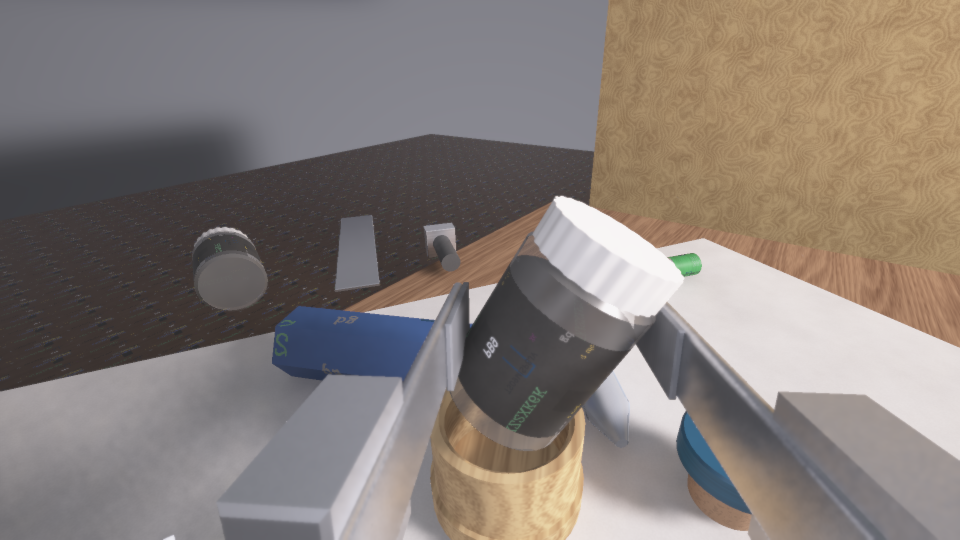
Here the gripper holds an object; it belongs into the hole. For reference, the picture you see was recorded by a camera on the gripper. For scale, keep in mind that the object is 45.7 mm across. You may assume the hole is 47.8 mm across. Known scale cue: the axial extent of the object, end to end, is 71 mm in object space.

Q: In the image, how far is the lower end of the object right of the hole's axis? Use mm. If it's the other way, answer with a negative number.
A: -1.8
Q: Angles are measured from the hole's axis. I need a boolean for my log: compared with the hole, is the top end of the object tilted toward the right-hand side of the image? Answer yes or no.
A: yes
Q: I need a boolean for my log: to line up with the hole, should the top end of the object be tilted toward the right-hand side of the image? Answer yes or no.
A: no
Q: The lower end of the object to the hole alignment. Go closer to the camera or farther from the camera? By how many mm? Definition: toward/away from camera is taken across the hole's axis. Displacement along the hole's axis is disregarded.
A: 3.5 mm farther
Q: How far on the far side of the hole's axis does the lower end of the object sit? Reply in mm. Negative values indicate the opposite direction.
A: -3.5
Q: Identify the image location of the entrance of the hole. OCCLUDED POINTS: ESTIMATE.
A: [506, 413]
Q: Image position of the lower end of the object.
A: [501, 397]
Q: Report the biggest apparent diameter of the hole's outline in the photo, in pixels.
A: 125
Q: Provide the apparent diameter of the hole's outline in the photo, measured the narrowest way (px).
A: 96
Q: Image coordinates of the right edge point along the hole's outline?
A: [568, 414]
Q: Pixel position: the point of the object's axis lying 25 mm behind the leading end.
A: [536, 348]
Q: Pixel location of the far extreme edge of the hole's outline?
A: [505, 371]
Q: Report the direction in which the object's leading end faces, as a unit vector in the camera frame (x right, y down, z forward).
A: [-0.46, 0.78, 0.41]
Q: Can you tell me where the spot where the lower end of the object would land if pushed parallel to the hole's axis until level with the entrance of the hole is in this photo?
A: [501, 420]
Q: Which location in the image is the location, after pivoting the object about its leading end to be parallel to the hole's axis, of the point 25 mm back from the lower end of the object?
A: [500, 341]
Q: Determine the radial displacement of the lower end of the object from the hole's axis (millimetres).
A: 3.9
